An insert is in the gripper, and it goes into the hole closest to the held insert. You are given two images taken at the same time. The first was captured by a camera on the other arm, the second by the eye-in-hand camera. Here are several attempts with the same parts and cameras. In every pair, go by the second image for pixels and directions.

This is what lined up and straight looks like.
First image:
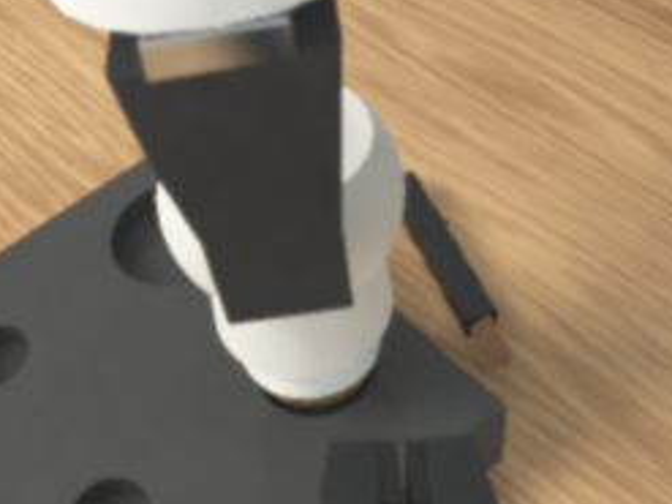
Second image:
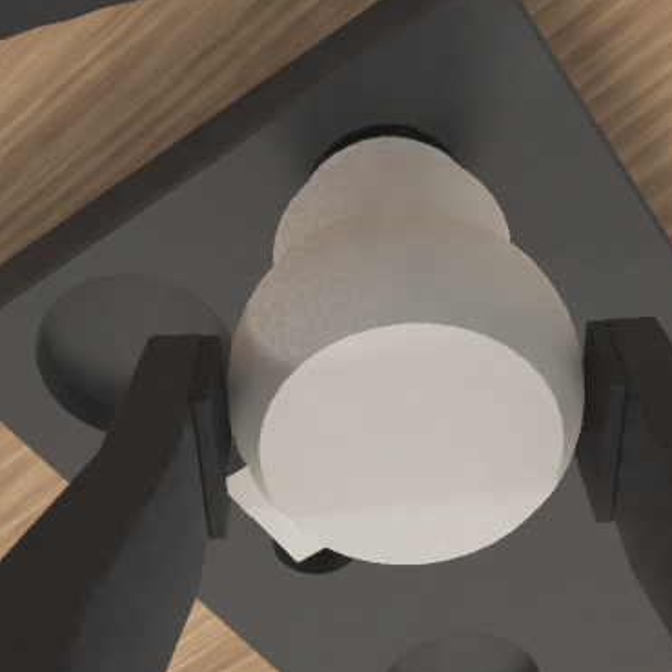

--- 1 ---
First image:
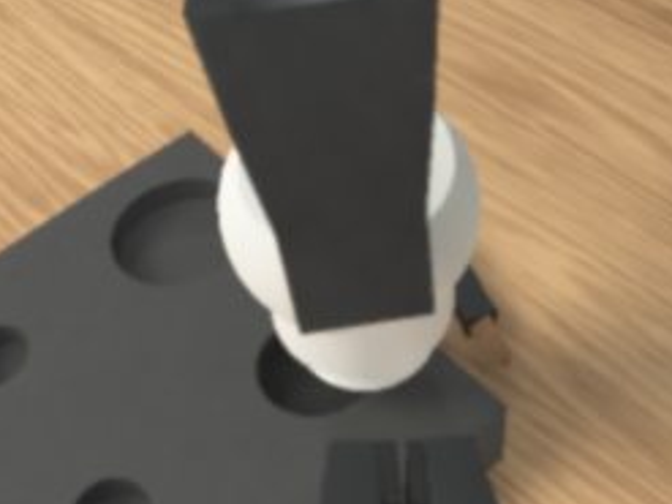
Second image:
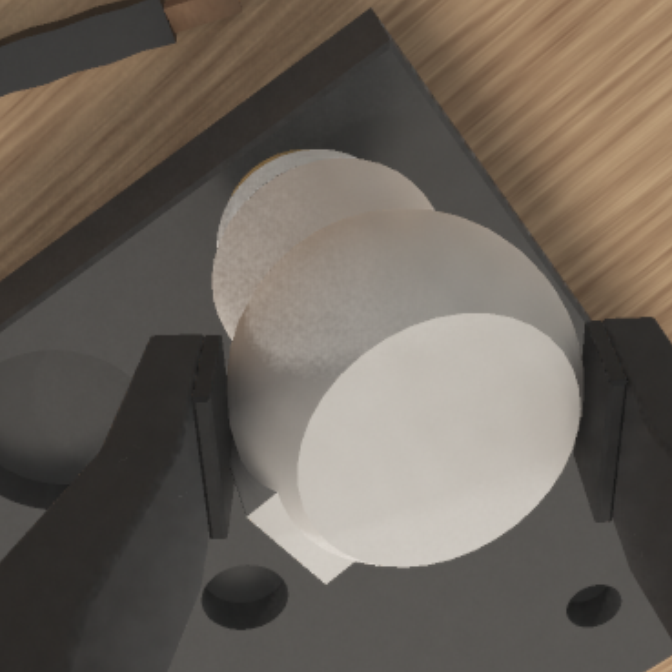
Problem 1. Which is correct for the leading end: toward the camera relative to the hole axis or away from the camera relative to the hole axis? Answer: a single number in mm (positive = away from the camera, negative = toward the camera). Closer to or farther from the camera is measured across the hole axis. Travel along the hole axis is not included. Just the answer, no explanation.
-13
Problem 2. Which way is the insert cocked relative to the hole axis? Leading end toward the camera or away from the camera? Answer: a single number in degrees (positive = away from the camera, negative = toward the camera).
-1
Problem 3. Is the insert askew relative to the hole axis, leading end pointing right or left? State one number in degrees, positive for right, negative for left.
-10
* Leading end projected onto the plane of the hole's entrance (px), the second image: (294, 203)
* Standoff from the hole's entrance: 7 mm

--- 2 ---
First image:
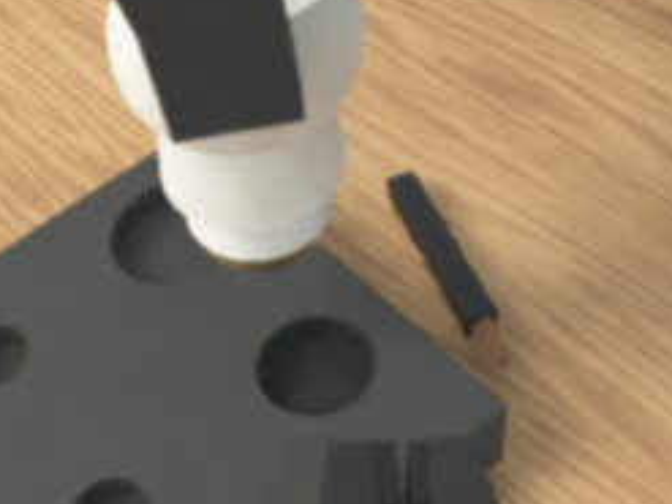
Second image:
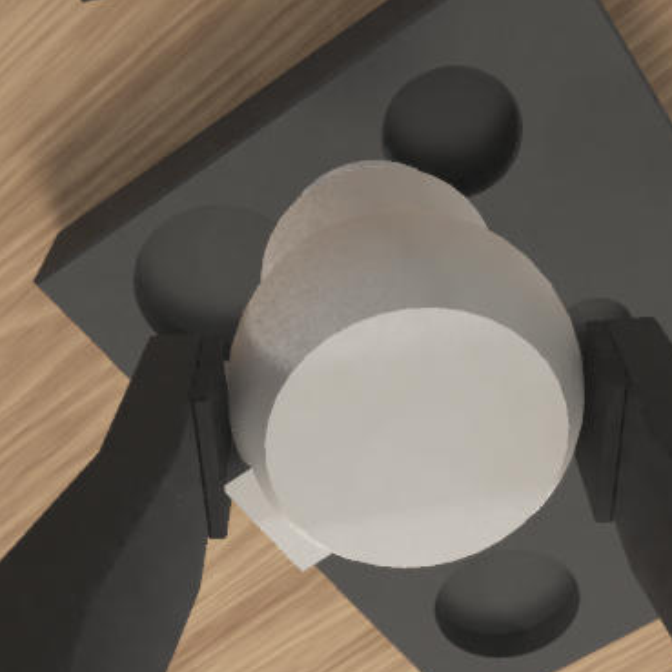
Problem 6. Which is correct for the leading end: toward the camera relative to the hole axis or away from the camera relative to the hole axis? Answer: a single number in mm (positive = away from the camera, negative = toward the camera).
+4
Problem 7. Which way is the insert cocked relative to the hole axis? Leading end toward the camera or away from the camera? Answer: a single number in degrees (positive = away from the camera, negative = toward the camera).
+3
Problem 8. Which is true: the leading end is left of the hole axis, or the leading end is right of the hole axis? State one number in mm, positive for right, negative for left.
-21
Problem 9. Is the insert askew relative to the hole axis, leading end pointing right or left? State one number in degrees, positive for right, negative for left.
-3
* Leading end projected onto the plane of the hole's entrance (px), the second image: (362, 170)
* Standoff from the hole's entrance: 31 mm
